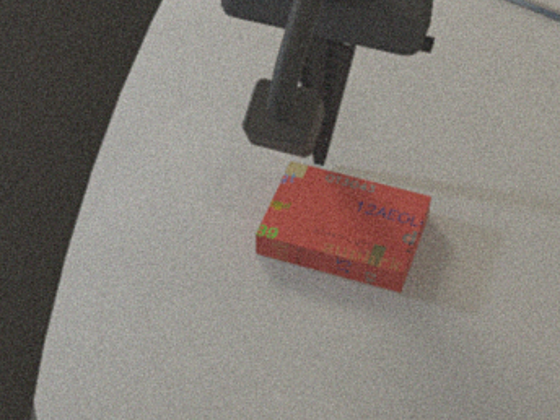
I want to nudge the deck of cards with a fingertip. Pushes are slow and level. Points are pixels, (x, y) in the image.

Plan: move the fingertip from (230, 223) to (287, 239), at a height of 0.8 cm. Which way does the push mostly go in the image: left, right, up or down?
right

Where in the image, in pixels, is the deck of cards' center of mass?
(343, 224)

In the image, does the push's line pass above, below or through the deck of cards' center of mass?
Below it

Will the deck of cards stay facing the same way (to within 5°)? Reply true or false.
false
